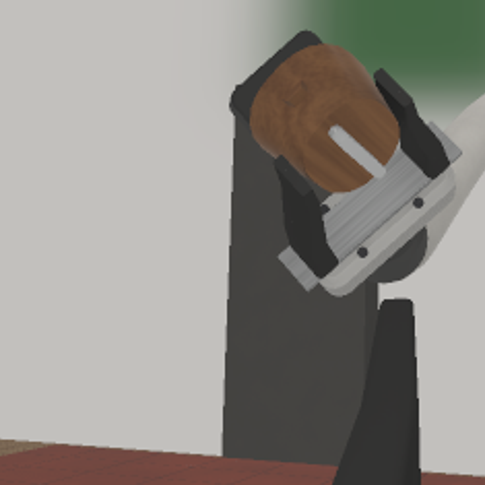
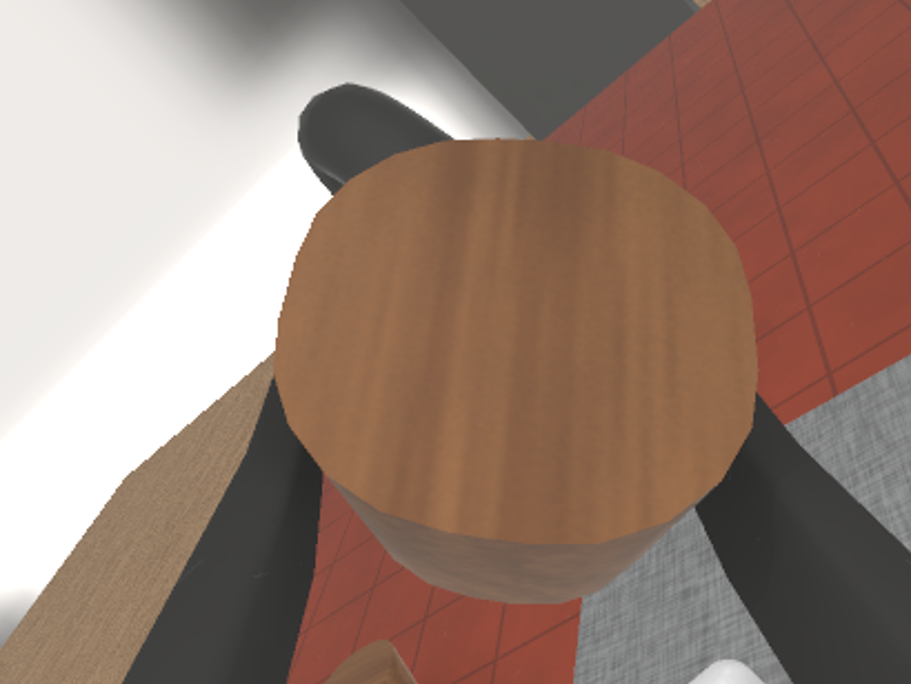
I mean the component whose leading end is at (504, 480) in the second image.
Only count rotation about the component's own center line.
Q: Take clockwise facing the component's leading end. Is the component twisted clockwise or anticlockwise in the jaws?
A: Anticlockwise
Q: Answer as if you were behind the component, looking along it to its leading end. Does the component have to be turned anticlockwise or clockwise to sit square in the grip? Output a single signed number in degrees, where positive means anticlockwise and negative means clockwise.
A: 10
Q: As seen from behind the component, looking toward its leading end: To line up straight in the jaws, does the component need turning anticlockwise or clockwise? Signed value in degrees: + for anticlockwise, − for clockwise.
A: 10
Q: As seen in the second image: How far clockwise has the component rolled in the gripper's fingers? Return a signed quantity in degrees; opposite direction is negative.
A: 10
